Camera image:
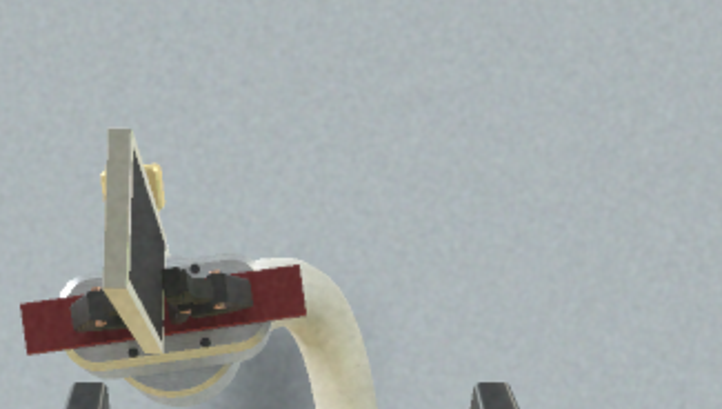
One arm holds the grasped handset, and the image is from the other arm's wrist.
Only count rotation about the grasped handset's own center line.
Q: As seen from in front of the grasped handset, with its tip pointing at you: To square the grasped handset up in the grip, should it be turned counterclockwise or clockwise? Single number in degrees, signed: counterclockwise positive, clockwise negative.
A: +10
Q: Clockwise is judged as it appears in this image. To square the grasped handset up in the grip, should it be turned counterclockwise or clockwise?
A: Counterclockwise
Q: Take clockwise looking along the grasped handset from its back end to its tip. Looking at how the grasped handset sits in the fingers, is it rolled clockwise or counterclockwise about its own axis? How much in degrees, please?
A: 10° counterclockwise
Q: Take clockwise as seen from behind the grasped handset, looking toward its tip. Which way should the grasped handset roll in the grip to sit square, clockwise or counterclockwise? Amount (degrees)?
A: 10° clockwise
